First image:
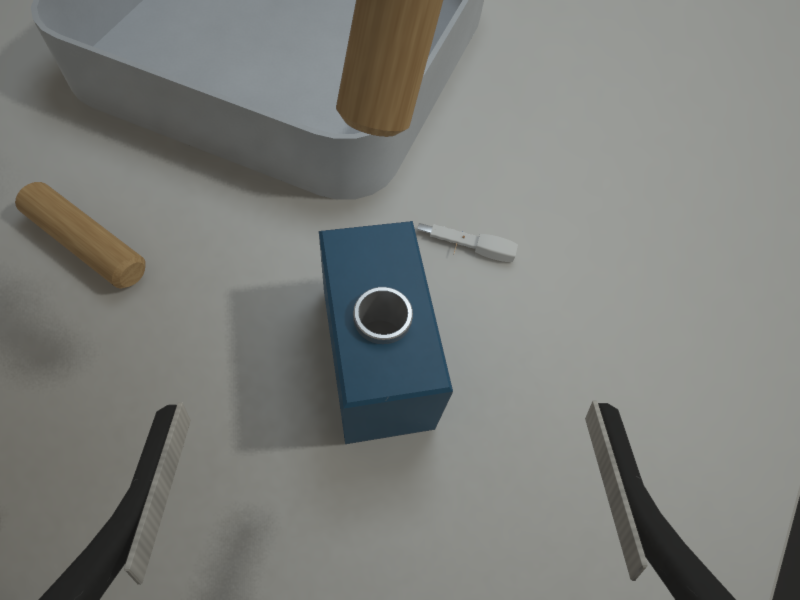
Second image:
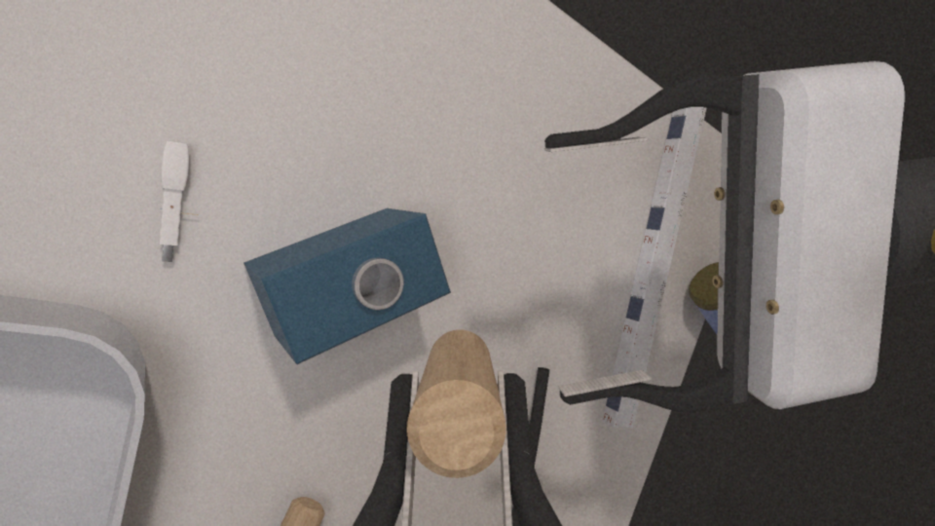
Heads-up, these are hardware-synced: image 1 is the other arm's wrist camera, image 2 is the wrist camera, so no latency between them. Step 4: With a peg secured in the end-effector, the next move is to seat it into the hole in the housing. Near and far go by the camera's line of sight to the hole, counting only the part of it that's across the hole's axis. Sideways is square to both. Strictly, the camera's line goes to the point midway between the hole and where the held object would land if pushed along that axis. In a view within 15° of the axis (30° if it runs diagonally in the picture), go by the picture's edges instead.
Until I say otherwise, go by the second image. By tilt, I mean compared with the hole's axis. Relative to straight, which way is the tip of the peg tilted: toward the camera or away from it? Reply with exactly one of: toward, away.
away

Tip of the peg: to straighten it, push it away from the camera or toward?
Toward

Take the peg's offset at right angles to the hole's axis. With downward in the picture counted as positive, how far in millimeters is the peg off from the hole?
+8.4 mm

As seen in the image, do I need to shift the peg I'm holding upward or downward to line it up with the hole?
upward
